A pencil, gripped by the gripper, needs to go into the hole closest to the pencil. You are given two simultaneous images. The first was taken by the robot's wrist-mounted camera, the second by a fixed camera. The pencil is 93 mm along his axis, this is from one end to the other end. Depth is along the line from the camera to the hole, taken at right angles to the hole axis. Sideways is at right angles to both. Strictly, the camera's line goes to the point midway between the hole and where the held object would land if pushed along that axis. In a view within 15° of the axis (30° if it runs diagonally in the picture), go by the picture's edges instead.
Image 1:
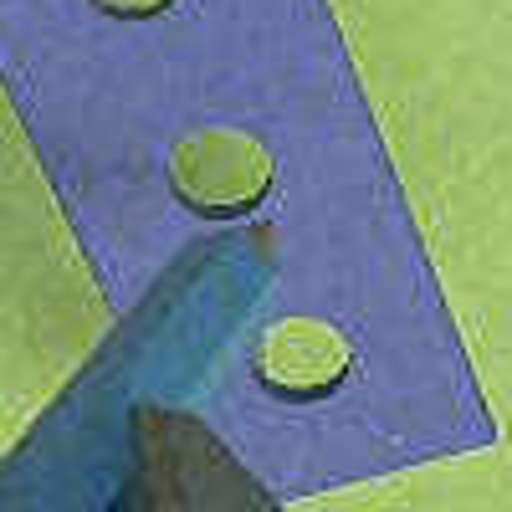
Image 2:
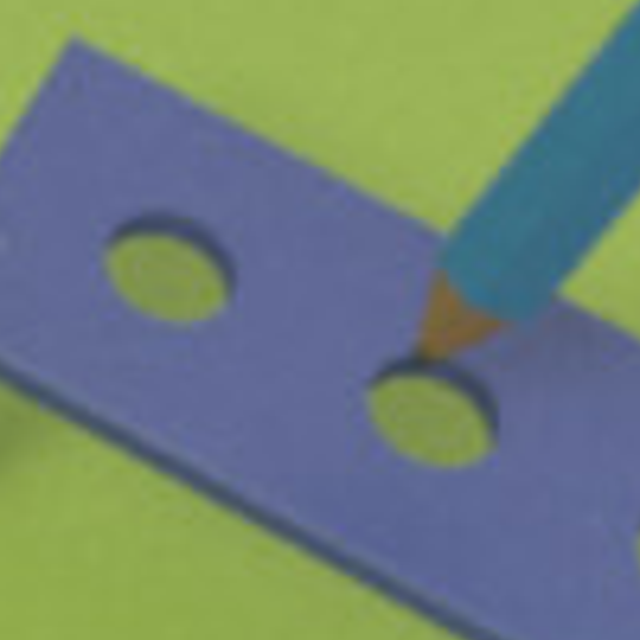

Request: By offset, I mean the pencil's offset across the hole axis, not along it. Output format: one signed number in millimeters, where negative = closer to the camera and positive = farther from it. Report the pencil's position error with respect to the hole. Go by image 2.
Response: -4.3

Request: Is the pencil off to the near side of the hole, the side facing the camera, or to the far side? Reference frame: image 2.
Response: near

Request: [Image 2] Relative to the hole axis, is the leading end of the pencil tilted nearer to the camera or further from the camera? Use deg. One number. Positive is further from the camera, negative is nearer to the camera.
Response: -11

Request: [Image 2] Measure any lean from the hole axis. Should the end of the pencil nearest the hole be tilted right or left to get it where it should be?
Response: right

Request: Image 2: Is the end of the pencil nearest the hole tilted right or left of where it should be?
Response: left
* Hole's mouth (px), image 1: (218, 174)
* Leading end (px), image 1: (268, 225)
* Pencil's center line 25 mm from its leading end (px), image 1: (188, 329)
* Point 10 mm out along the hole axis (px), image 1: (214, 219)
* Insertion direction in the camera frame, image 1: [0.16, -0.48, 0.86]
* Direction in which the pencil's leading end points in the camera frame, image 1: [0.41, -0.38, 0.83]
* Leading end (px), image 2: (415, 366)
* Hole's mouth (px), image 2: (433, 409)
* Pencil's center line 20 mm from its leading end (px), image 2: (539, 216)
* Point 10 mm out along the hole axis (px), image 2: (464, 341)
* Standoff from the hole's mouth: 10.2 mm
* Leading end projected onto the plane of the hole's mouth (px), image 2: (384, 435)
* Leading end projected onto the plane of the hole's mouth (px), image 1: (270, 178)
